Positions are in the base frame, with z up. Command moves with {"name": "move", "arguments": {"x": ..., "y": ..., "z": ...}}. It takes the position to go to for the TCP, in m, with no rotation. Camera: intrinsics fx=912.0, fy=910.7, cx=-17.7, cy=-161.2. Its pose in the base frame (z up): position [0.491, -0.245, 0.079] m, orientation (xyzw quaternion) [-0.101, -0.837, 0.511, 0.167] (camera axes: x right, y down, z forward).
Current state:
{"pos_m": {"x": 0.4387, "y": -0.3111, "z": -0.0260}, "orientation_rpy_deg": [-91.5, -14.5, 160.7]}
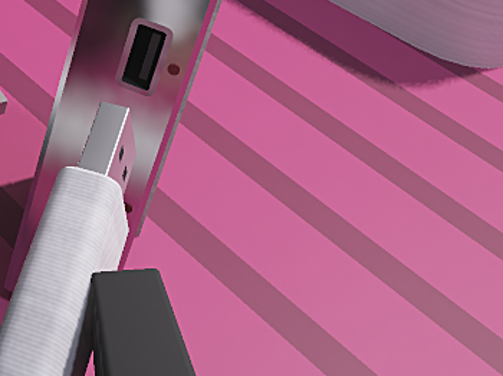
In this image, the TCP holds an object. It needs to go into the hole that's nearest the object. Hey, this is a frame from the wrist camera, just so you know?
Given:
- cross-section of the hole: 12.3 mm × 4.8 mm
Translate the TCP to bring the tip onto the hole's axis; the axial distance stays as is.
{"name": "move", "arguments": {"x": 0.4387, "y": -0.3111, "z": -0.0253}}
